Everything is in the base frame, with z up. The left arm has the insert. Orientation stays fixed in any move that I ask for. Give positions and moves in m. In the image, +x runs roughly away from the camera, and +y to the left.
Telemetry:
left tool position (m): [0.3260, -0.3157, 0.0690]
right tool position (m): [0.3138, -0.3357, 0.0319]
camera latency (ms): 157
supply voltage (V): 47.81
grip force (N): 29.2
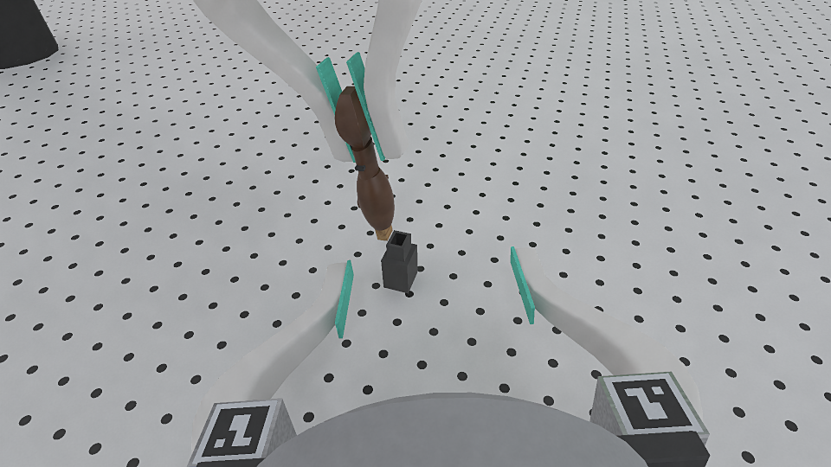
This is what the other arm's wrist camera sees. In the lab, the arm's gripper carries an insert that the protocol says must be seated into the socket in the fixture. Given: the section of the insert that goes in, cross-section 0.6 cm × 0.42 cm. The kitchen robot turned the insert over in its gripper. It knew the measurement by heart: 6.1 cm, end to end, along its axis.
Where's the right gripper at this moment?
[0.3138, -0.3357, 0.0319]

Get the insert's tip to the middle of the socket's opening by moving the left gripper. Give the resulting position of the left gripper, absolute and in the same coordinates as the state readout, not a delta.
[0.3322, -0.3201, 0.0611]
